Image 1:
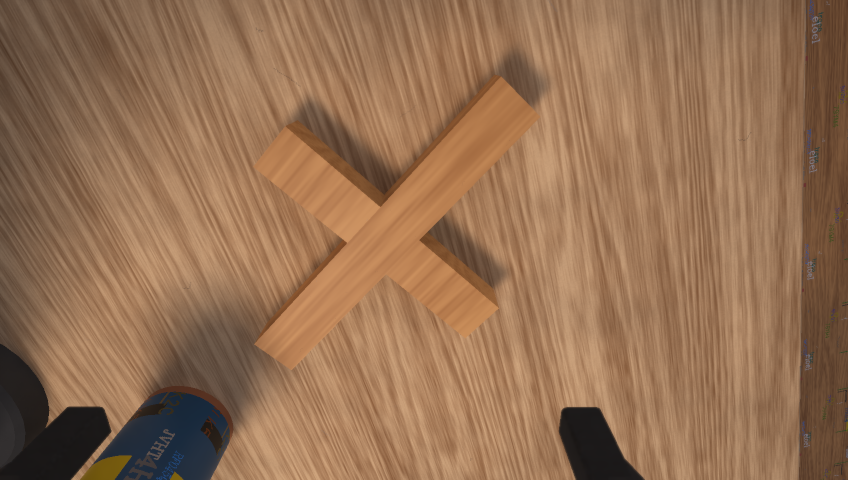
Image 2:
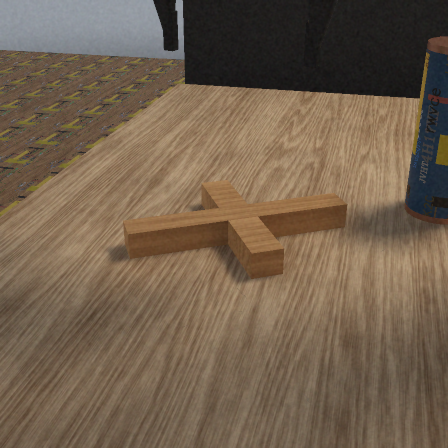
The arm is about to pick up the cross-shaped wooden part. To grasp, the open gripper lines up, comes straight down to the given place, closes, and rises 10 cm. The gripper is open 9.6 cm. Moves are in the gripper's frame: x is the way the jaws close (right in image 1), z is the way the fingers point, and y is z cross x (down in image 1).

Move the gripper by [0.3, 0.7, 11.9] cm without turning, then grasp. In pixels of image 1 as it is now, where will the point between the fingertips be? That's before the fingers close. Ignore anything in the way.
[389, 241]

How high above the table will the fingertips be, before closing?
1.4 cm

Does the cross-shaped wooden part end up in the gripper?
Yes.
